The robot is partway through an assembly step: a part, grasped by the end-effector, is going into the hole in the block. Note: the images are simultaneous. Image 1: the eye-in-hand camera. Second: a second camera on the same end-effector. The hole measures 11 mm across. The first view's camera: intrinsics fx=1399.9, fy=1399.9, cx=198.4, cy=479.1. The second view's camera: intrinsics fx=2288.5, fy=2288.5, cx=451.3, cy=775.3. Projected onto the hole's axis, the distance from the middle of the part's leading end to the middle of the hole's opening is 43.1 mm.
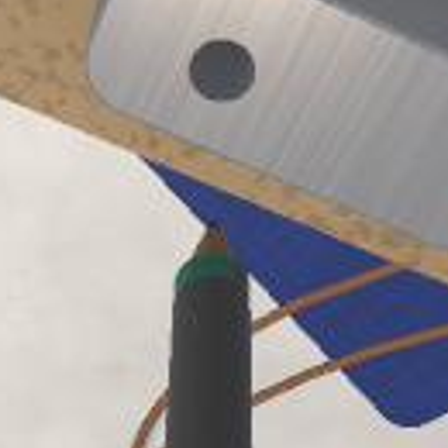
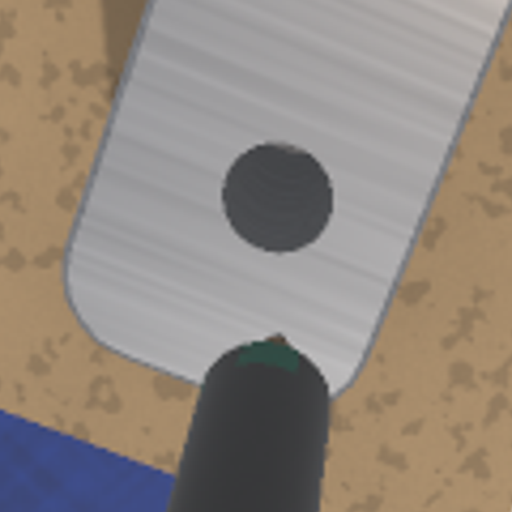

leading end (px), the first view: (213, 221)
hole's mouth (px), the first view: (222, 71)
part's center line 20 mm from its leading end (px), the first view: (212, 300)
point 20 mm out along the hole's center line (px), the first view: (218, 128)
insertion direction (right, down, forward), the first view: [0.04, -0.66, 0.75]
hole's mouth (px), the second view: (277, 198)
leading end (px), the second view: (278, 339)
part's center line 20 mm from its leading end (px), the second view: (261, 421)
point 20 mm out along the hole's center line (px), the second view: (264, 258)
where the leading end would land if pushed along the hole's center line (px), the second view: (305, 196)
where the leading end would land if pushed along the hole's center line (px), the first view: (222, 87)

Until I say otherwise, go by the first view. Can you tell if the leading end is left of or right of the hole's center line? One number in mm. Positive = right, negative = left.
0

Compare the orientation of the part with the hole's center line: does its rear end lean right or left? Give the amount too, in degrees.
1° right

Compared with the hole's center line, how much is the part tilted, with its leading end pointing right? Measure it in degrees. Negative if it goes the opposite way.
-1

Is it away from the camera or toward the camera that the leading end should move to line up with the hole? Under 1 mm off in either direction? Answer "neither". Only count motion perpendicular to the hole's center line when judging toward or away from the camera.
toward

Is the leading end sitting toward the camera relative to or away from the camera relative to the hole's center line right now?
away
